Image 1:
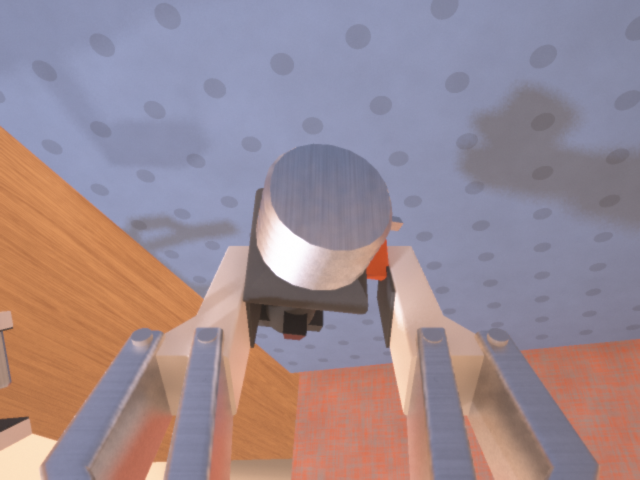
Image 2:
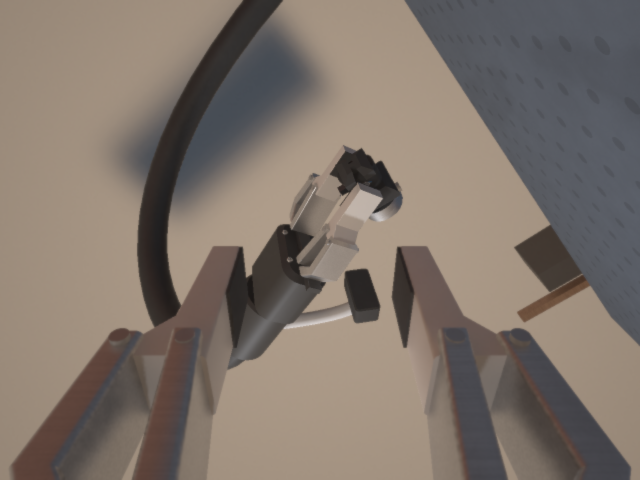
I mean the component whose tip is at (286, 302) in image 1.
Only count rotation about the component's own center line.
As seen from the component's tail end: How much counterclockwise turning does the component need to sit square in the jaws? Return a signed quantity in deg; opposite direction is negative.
+1

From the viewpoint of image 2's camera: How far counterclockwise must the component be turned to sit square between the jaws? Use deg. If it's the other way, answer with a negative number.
-1

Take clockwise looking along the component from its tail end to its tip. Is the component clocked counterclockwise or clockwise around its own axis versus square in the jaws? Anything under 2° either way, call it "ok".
ok
